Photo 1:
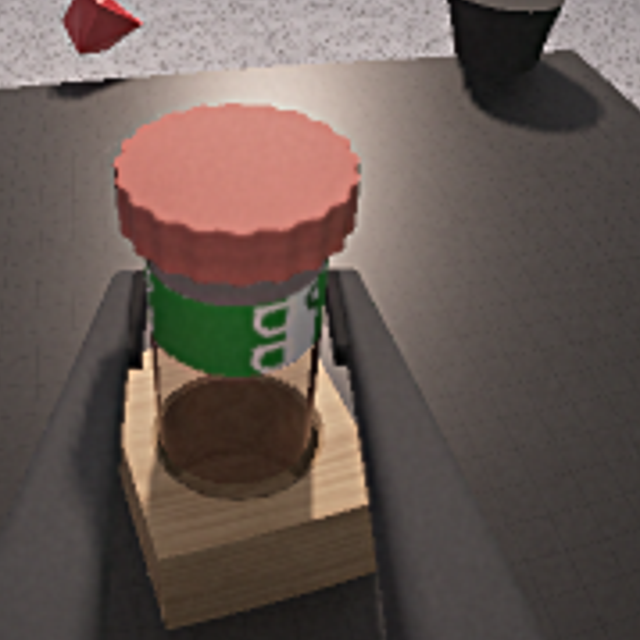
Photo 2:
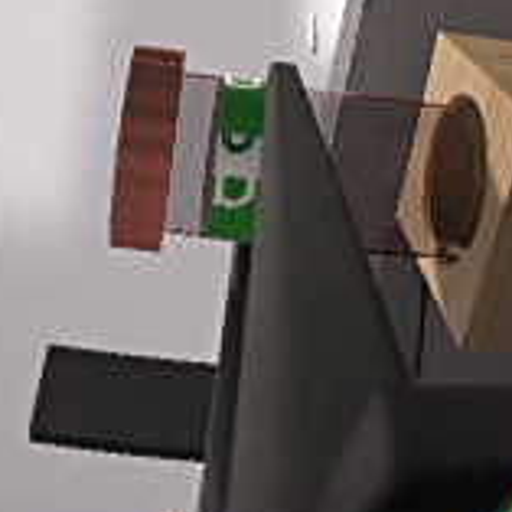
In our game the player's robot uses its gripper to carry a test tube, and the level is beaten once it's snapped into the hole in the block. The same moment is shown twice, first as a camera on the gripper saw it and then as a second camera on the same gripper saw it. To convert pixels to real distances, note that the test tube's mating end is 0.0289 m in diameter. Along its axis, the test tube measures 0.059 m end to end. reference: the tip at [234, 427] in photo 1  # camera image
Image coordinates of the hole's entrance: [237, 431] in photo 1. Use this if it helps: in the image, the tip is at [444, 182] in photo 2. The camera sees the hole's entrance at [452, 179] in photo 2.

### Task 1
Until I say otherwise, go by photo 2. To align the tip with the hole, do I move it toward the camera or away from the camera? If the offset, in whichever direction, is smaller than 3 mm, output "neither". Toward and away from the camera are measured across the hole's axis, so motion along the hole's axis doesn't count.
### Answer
neither

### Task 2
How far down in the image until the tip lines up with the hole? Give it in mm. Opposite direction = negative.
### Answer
-0.5
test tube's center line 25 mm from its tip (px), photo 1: [235, 332]
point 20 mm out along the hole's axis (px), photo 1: [238, 358]
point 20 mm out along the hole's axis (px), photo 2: [349, 170]
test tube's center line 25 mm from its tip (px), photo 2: [314, 169]
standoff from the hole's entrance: 1.4 mm
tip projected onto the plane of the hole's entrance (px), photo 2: [451, 182]
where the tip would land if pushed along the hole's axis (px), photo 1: [234, 431]
